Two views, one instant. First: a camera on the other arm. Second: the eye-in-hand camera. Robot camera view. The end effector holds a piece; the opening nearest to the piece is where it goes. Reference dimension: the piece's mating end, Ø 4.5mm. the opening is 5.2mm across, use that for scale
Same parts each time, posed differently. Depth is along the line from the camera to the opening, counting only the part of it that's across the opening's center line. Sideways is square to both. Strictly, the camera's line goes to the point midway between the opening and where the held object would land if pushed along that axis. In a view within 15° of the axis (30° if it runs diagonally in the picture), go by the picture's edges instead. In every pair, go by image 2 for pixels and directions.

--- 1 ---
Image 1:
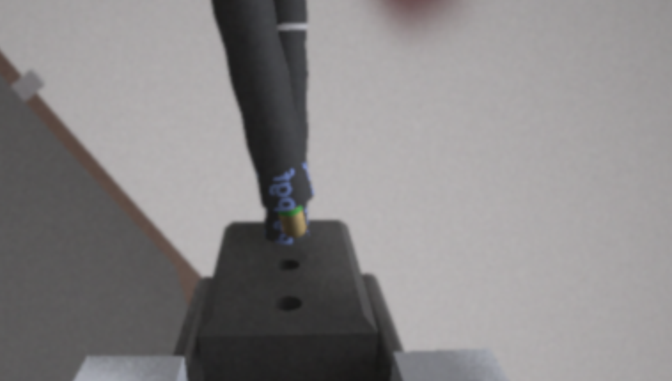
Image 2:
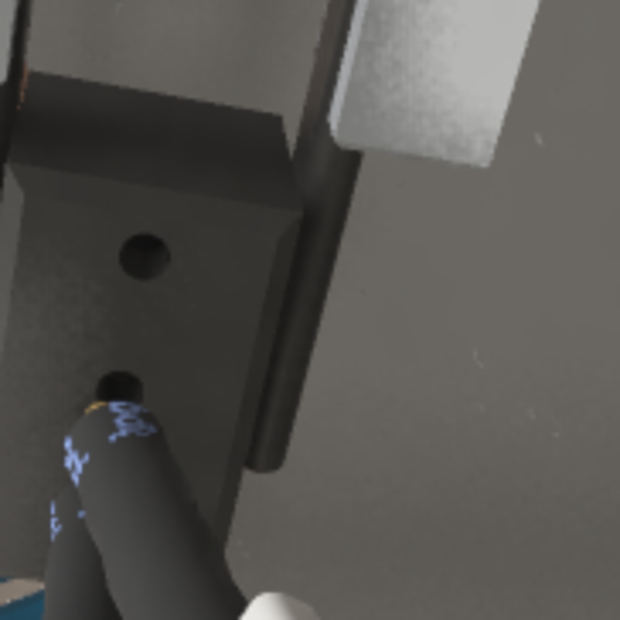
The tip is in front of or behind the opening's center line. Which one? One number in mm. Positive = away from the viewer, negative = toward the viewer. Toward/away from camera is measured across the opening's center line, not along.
-0.5
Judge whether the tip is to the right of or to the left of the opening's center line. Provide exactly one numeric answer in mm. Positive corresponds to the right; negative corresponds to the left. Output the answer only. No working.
-1.7
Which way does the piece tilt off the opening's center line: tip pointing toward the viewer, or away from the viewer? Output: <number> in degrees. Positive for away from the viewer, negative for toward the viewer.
5
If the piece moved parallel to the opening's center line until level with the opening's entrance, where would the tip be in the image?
(104, 387)
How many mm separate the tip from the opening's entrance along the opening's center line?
6.8 mm

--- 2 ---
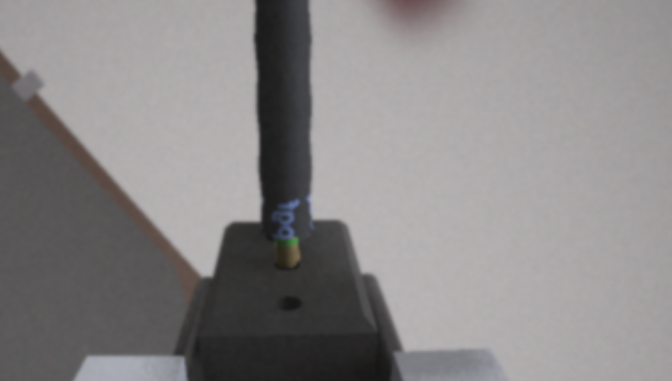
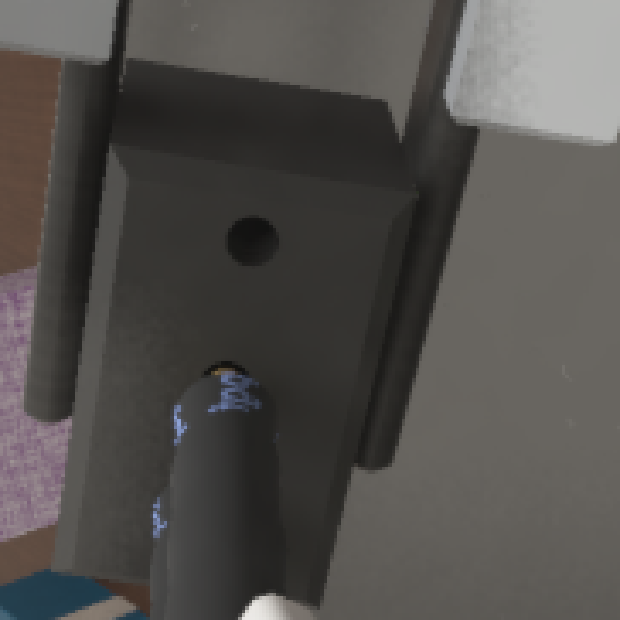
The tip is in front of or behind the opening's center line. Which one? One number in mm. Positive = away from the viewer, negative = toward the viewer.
0.0
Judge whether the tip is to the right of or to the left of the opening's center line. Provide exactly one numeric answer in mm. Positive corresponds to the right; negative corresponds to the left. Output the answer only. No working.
0.0
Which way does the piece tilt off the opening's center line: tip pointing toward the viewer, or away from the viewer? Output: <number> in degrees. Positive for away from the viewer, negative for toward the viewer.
0
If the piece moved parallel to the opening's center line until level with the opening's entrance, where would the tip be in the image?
(225, 384)
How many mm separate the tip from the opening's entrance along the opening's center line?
0.2 mm

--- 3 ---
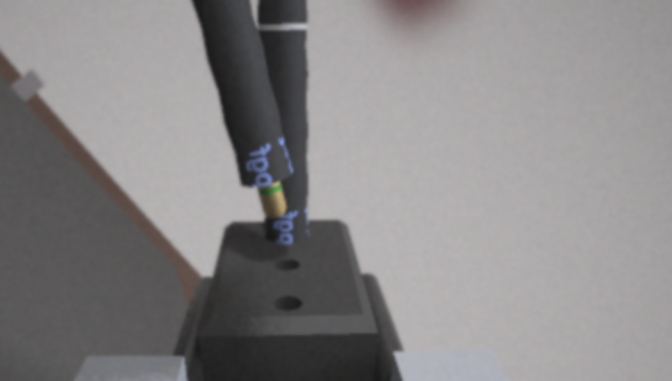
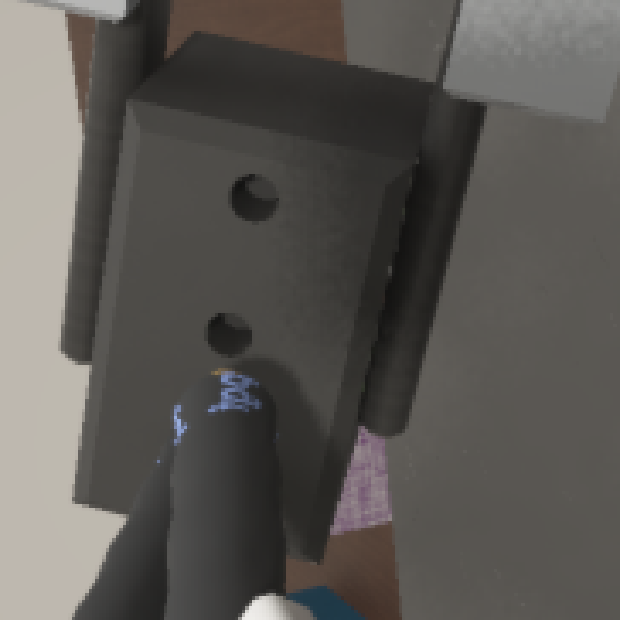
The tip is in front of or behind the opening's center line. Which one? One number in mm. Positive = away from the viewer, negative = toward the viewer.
0.1
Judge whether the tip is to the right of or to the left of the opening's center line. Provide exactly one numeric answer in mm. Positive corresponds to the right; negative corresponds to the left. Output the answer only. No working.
2.1
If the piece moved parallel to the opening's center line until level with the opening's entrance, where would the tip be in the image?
(245, 344)
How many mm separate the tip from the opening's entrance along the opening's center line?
10.5 mm
